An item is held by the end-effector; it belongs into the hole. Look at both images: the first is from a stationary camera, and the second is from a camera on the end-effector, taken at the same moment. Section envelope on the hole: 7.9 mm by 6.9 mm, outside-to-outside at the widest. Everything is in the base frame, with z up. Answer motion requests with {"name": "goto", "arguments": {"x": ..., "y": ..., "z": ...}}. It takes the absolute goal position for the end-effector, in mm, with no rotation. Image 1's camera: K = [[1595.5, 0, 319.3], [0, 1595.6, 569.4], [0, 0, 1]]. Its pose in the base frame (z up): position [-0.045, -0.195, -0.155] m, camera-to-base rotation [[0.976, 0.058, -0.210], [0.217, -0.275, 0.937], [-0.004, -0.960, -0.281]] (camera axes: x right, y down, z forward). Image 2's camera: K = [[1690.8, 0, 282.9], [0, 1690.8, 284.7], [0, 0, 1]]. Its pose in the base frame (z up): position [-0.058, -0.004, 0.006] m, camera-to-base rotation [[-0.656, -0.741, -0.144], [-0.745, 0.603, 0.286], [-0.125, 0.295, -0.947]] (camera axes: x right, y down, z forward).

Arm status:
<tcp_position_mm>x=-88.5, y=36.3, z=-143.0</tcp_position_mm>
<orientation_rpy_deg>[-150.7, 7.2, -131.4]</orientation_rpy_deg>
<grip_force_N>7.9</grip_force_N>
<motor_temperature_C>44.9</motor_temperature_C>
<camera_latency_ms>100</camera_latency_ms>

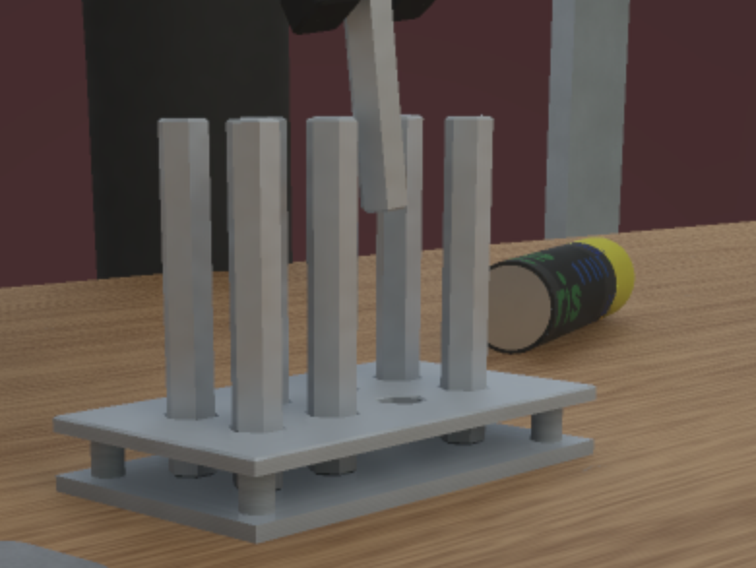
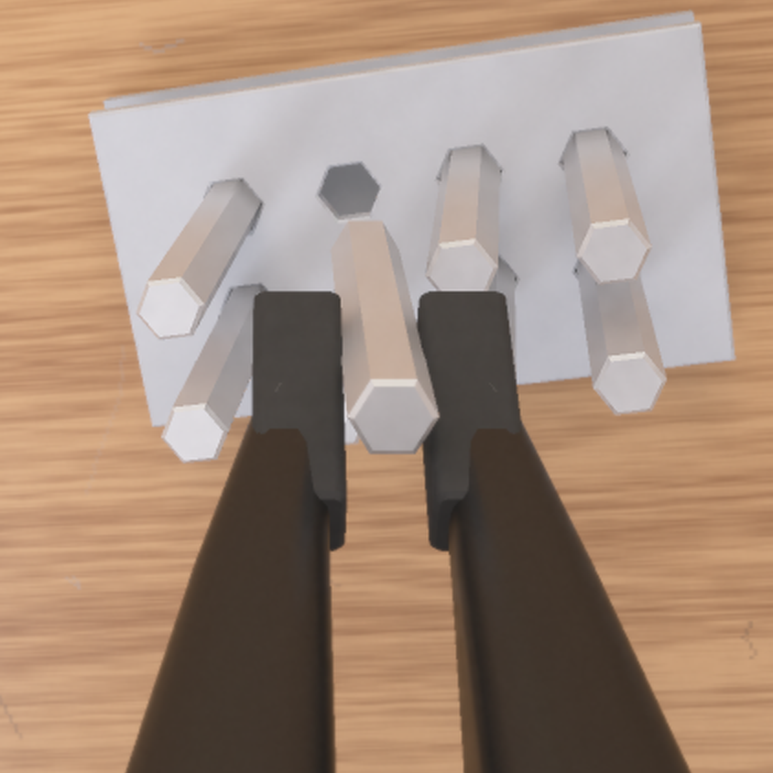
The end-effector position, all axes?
x=-88.5, y=36.3, z=-143.0
